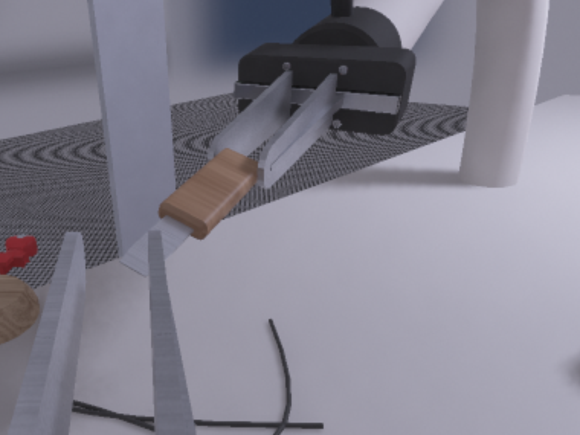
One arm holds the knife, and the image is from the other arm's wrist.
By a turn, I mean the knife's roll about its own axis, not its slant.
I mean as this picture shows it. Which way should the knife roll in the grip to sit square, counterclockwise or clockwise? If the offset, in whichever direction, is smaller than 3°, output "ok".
Counterclockwise
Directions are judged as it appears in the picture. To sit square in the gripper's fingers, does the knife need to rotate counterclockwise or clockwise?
Counterclockwise
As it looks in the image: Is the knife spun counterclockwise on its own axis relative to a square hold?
No
